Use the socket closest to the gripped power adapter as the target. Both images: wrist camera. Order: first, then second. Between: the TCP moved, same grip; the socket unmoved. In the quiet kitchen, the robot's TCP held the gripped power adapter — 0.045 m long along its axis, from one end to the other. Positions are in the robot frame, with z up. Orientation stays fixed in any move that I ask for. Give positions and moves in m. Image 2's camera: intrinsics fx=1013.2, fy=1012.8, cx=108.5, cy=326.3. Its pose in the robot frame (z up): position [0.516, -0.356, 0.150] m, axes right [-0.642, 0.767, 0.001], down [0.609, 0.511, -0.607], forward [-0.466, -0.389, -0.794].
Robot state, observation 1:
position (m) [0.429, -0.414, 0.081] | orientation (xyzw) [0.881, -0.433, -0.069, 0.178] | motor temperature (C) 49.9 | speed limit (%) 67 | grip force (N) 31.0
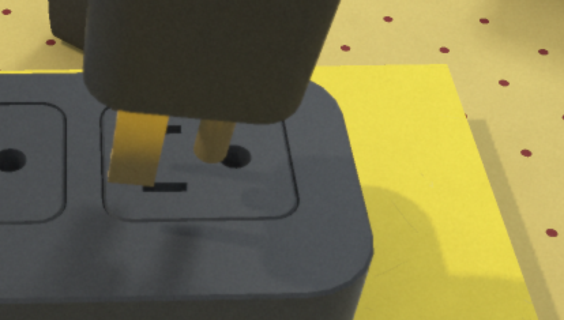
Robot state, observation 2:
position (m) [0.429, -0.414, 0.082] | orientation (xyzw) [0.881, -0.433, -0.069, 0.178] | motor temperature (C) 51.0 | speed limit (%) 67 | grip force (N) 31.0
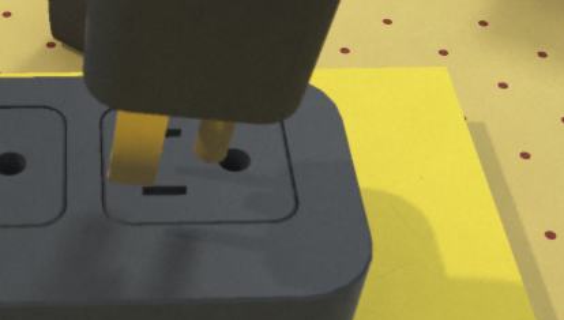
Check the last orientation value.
[0.881, -0.433, -0.069, 0.178]

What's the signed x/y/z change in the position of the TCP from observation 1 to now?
[0.000, 0.000, 0.001]
